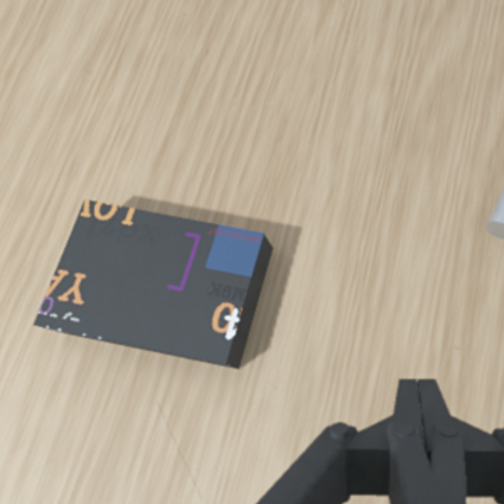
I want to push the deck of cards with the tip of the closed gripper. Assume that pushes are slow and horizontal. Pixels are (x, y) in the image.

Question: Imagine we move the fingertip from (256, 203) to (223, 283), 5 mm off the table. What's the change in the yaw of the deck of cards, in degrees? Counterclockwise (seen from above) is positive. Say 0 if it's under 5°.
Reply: -33
